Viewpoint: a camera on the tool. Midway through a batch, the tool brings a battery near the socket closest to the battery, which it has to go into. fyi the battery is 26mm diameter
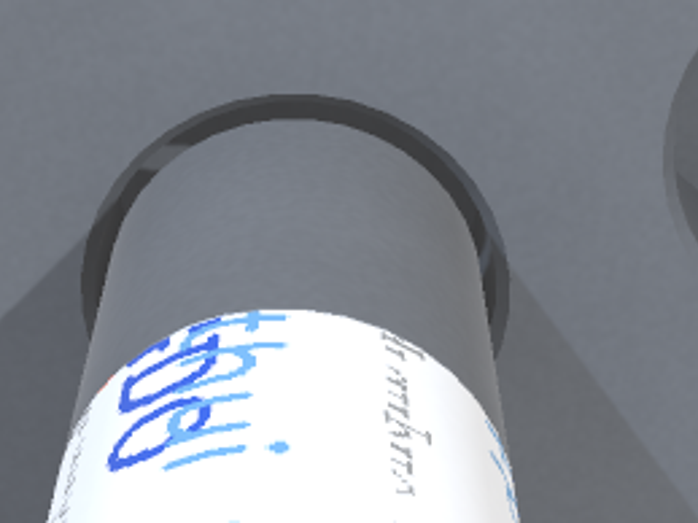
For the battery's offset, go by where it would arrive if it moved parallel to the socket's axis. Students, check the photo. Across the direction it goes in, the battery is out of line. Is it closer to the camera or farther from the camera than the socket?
Closer
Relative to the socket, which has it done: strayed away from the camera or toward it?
toward
